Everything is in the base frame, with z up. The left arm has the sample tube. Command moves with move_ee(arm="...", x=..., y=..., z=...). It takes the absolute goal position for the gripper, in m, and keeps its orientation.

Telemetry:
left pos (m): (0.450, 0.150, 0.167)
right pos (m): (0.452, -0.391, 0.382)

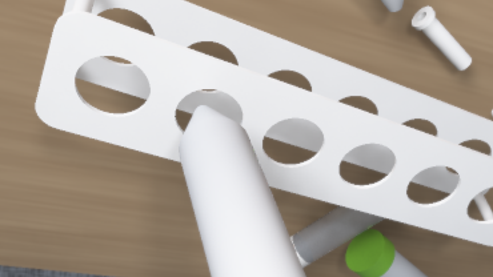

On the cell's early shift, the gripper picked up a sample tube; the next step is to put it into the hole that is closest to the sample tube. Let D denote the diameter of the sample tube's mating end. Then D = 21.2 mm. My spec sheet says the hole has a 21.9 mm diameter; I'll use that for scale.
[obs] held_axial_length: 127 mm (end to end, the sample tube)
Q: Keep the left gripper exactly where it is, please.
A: move_ee(arm="left", x=0.450, y=0.150, z=0.167)
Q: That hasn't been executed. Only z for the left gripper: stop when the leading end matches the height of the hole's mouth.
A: move_ee(arm="left", x=0.450, y=0.150, z=0.165)
